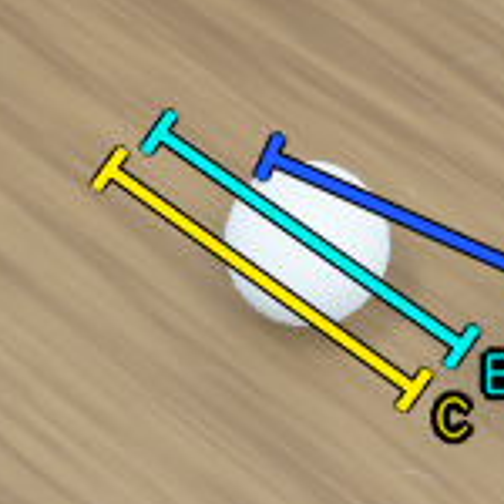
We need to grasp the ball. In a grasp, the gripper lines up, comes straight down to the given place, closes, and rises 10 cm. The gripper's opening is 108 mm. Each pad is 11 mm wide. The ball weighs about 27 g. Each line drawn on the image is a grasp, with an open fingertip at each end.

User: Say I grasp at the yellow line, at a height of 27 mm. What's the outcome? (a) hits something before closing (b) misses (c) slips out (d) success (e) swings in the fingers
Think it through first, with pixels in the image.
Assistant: Open fingertips: (109, 169) and (414, 389)
Way in: clear.
The fingers overlap it by 12 mm from their tips.
They meet a corner or a slope.
That's too steep for friction to hold.
Answer: c
